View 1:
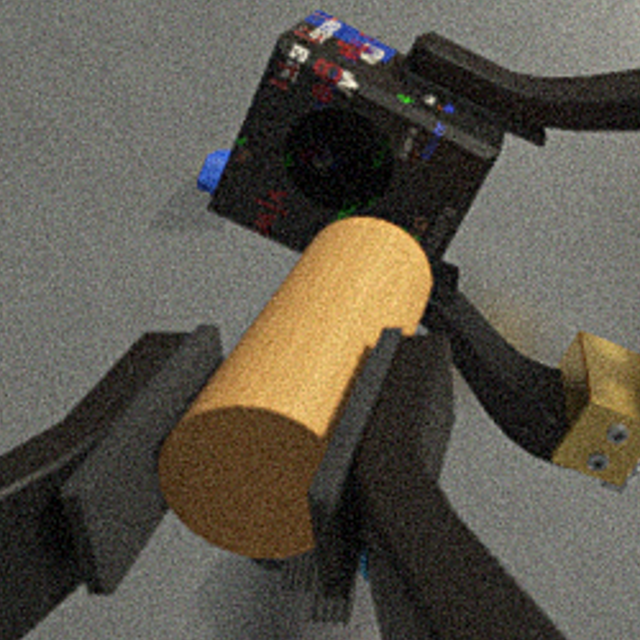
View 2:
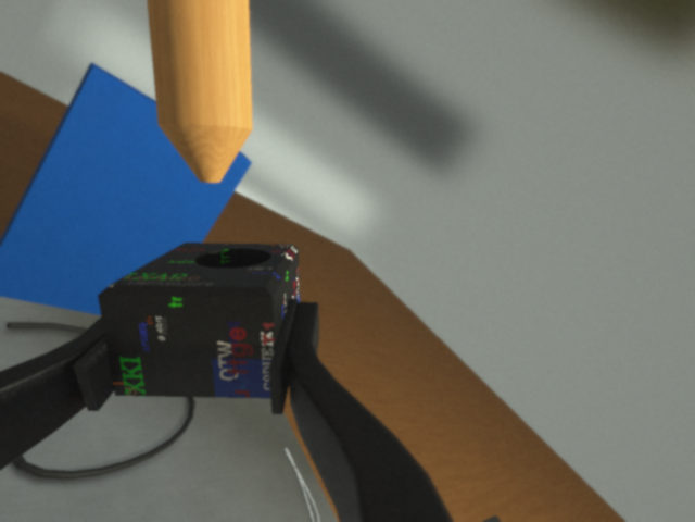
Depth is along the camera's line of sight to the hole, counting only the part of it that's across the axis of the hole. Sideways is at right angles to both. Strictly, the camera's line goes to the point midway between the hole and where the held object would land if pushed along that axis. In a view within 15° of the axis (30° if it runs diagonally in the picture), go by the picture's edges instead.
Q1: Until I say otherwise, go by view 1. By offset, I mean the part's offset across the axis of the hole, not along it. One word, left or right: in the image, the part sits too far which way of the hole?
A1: right
